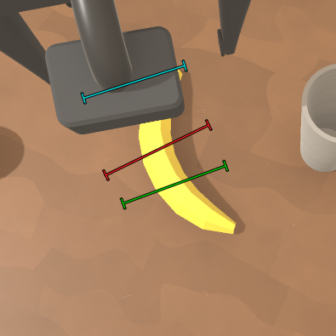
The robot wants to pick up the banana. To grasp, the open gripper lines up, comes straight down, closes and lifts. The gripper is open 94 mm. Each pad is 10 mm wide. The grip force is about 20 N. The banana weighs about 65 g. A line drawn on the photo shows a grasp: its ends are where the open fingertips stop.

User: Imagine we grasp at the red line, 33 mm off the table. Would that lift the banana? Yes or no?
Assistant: No
